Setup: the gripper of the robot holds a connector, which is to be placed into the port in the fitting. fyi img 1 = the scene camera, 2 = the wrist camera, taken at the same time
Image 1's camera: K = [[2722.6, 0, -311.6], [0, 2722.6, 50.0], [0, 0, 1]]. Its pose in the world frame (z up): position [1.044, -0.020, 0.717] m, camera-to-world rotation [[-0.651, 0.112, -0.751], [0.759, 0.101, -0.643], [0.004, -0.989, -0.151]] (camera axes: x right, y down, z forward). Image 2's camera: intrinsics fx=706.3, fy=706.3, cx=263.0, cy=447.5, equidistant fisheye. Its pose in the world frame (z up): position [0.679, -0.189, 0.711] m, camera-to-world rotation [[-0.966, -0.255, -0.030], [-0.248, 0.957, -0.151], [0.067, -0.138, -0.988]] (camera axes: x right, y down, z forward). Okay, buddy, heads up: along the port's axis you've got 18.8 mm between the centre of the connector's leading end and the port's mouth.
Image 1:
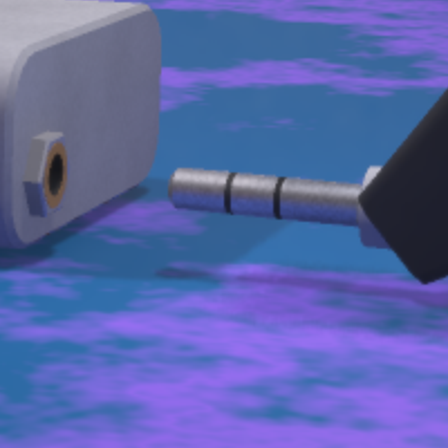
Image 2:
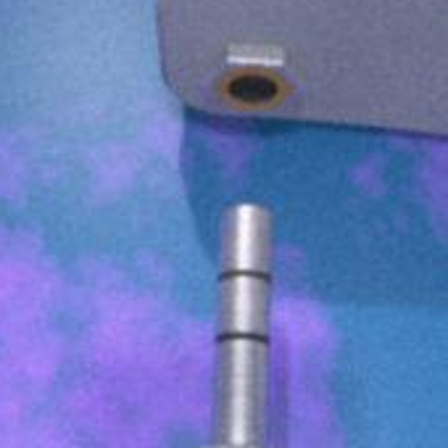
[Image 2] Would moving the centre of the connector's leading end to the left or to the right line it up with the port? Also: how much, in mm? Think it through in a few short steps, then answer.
Tip at (247, 211), port at (252, 89)
Gap along the axis ≈ 18.8 mm
Pushed straight in, it lands at (252, 90)
Its miss has a component of 0.0 px to the left
Scale that way ≈ 7.56 px/mm
Offset = 0.0 / 7.56 = 0.0 mm
=> 0.0 mm
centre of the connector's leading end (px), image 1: (172, 187)
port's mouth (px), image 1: (55, 174)
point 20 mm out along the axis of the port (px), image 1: (180, 187)
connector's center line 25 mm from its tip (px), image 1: (335, 203)
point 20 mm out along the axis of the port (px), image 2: (247, 219)
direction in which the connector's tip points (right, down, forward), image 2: [0.03, -0.99, 0.14]
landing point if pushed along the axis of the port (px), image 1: (55, 175)
